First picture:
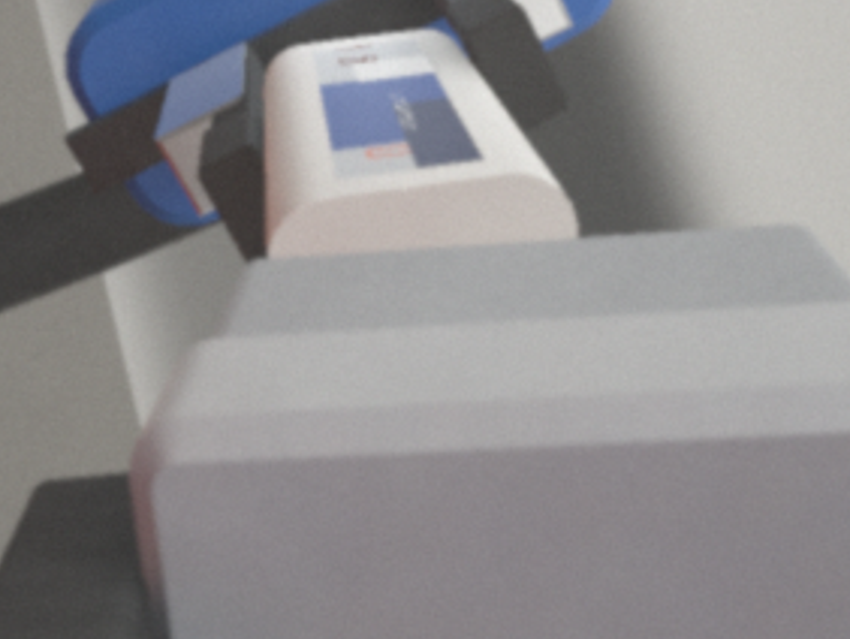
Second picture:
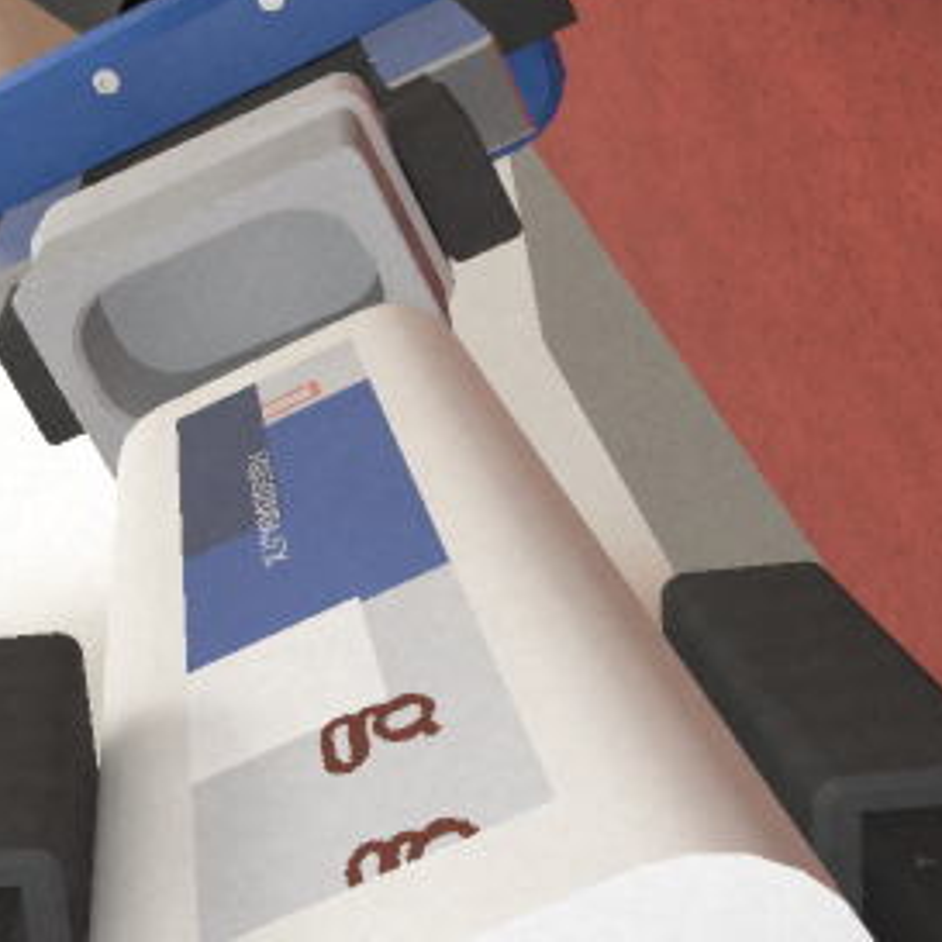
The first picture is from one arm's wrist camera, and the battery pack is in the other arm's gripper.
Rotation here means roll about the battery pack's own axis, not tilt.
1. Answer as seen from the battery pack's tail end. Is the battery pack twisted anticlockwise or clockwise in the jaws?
Anticlockwise
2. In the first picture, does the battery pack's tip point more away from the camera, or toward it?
Toward
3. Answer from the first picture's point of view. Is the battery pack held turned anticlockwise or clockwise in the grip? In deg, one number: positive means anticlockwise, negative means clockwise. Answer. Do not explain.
-21
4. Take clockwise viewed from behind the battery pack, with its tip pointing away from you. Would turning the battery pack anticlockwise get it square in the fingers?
No
